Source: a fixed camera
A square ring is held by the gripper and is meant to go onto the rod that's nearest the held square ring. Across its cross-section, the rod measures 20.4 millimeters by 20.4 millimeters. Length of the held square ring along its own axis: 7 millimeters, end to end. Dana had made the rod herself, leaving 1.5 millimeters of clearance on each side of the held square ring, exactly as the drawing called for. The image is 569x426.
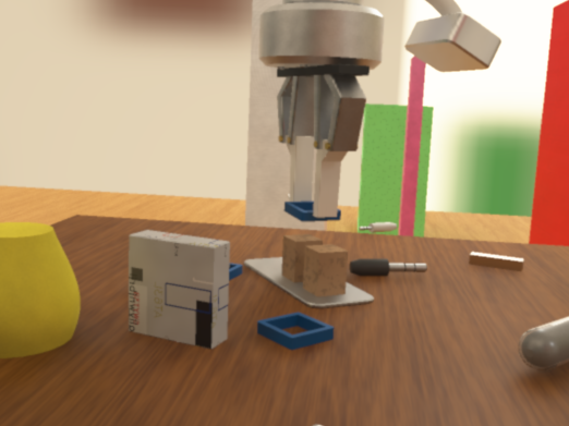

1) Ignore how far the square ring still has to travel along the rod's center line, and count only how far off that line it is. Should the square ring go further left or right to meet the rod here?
left
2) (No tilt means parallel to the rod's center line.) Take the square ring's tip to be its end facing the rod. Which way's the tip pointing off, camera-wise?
Away from the camera.
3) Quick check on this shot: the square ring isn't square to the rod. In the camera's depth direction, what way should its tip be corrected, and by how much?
Toward the camera, 4°
